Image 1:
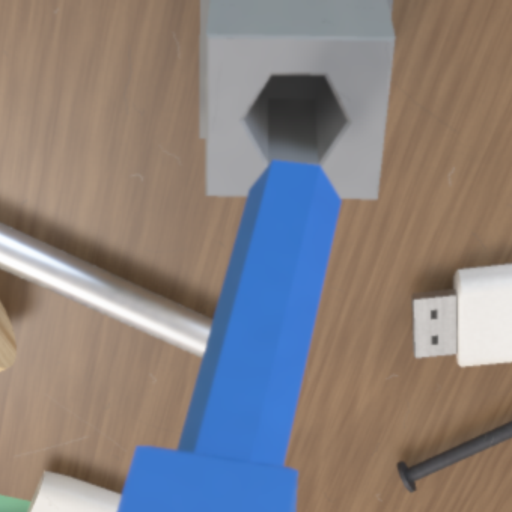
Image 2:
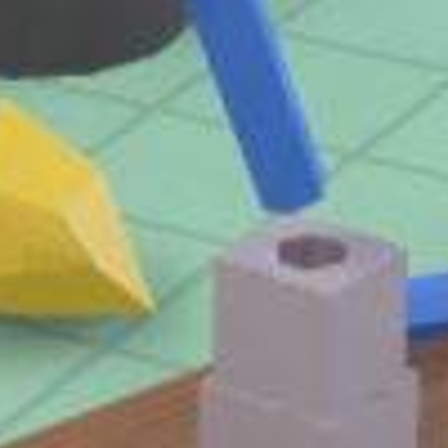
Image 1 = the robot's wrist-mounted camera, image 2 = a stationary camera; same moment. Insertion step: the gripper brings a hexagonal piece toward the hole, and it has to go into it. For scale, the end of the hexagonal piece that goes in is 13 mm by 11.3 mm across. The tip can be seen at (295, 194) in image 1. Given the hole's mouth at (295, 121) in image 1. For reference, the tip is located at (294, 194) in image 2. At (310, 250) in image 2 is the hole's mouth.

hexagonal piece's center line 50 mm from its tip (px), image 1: (222, 486)
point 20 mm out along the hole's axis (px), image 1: (297, 182)
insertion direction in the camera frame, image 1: [0.05, -0.67, 0.74]
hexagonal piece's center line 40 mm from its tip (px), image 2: (225, 6)
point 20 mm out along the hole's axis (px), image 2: (311, 149)
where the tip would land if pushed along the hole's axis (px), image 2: (294, 260)
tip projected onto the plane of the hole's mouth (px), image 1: (293, 154)
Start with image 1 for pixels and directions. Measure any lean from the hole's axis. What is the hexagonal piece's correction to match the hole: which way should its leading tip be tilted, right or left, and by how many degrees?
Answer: Left, 11.1 degrees
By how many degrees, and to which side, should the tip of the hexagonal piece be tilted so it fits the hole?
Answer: 11.1° to the left
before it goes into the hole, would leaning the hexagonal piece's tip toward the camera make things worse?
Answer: yes
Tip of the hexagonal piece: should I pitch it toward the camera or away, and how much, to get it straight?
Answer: Away, 15.7°
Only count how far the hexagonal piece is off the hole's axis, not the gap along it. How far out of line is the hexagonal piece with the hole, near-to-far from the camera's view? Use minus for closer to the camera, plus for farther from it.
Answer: +4.9 mm
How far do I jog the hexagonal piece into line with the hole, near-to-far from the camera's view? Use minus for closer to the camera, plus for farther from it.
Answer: -4.9 mm
